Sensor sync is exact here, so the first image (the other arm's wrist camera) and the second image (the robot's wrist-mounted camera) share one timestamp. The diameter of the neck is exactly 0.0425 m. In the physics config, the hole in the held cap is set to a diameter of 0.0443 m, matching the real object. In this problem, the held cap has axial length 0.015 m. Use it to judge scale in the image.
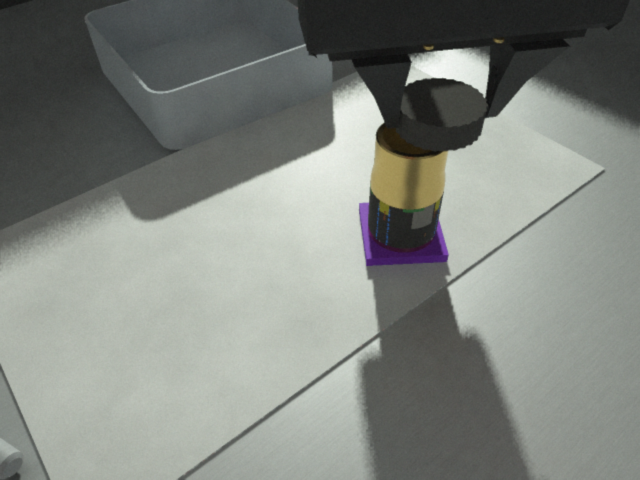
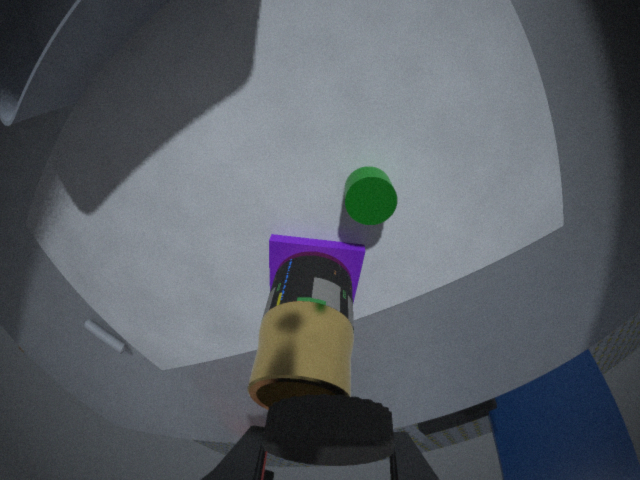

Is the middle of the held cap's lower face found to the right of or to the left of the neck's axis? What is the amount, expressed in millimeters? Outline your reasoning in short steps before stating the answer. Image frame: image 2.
Leading end at [329, 419], neck at [298, 401]
Gap along the axis ≈ 6.6 mm
Pushed straight on, it lands at [330, 405]
Its miss has a component of 32.3 px to the right
Scale that way ≈ 2.46 px/mm
Offset = 32.3 / 2.46 = 13.1 mm
Answer: right, 13.1 mm

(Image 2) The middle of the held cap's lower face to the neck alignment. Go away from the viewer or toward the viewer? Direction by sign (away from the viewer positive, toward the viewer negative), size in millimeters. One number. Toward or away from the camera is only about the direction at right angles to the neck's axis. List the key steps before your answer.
Image 2: leading end at [329, 419], neck at [298, 401]
Image 1: leading end at [437, 124], neck at [412, 135]
Let g be the gap along the axis, d the offset away from image 2's camera, and s the offset to the right in image 2
s ≈ 13.1 mm
In image 2 it looks 6.2 mm out along the axis: 0.92 g + 0.4 d - 0.02 s = 6.2
In image 1 it looks 6.9 mm out along the axis: 0.82 g - 0.56 d + 0.16 s = 6.9
Solving: g = 6.6 mm, d = 1.0 mm
Answer: -1.0

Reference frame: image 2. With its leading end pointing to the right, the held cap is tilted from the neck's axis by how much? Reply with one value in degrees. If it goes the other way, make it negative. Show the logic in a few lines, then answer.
Leading end at [329, 419]
10 mm back along its center line: [328, 442]
If it were straight, that would be at [328, 442]
The difference has a component of 0.0 px to the right
At about 2.65 px/mm, that's 0.0 / 2.65 = 0.0 mm
Its rear end leans asin(0.0 / 10) = 0° that way
Answer: 0

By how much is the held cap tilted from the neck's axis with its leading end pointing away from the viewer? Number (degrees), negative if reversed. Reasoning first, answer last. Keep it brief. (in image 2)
If it were straight, the held cap would be seen about 70° from end-on
It's seen about 70° from end-on
Its rear end leans 70 - 70 = 0°
Answer: 0
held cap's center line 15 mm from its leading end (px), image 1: [441, 101]
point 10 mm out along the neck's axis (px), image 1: [414, 120]
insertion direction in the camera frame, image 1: [0.02, 0.69, 0.73]
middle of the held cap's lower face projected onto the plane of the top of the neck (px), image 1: [435, 134]

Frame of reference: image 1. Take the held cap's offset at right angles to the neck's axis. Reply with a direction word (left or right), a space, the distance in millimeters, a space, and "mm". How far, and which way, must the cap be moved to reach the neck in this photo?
left 12.9 mm

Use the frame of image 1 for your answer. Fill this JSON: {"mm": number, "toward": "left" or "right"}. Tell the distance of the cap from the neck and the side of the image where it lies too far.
{"mm": 12.9, "toward": "right"}
